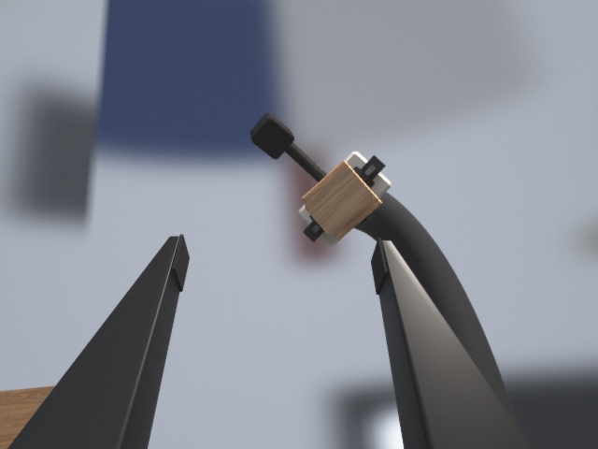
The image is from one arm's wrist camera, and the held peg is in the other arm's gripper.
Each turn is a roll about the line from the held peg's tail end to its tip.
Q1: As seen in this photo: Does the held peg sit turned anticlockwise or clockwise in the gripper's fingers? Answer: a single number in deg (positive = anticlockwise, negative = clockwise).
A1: -6
